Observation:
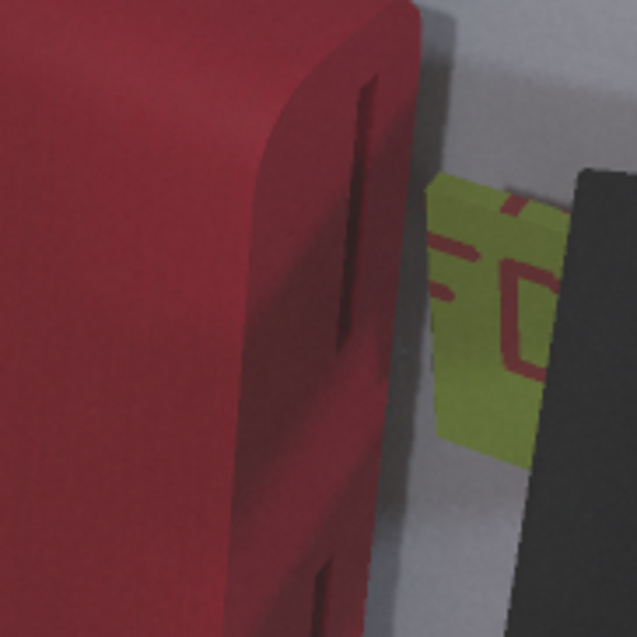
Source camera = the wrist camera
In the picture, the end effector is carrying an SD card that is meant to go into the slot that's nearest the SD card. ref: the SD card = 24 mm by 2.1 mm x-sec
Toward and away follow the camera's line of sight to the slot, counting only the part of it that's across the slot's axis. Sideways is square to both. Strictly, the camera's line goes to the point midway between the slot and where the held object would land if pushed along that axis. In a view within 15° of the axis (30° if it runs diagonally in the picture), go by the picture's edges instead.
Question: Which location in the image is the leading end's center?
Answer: x=436, y=306
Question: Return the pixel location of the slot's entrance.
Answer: x=356, y=217
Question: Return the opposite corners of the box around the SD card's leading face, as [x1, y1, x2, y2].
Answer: [423, 170, 448, 435]
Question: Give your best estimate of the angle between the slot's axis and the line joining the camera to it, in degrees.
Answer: 67.5
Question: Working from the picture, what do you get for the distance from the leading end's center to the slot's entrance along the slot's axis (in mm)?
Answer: 8
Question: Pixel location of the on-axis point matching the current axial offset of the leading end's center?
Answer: x=442, y=253
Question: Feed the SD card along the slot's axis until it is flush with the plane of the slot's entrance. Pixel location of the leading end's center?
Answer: x=351, y=270
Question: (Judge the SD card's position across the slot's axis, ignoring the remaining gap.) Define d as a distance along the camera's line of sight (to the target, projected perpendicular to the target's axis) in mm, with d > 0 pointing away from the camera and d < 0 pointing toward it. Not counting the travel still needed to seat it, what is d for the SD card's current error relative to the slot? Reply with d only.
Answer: 3
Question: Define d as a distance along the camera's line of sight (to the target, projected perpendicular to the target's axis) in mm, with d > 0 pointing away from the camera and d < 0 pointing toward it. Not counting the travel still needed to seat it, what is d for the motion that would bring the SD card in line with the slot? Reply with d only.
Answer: -3
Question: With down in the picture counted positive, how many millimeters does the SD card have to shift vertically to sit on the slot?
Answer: -4 mm
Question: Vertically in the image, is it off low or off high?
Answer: Low
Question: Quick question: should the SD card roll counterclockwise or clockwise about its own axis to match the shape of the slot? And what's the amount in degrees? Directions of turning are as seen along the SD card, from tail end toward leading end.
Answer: 5.0 degrees clockwise
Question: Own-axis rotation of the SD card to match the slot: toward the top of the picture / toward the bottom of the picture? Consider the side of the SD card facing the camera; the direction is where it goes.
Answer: up
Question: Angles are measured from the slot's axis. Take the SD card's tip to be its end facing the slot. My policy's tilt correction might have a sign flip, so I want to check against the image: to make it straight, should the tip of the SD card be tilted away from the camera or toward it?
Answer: The tip should be tilted toward the camera.
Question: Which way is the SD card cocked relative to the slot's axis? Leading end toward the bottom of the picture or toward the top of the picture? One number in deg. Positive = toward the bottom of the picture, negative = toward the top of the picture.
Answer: 3.6
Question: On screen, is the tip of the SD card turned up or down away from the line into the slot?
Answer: down
